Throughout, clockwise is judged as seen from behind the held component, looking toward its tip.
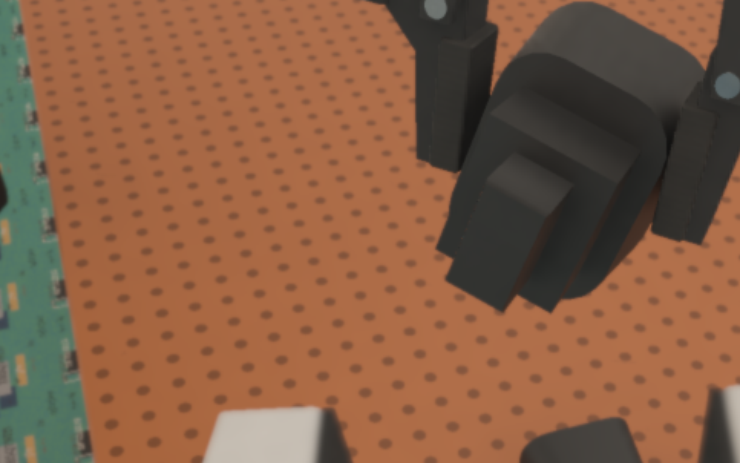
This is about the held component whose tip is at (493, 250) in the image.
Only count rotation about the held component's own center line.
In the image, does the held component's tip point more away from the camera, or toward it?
toward
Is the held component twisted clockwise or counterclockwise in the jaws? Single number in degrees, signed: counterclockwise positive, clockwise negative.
+13
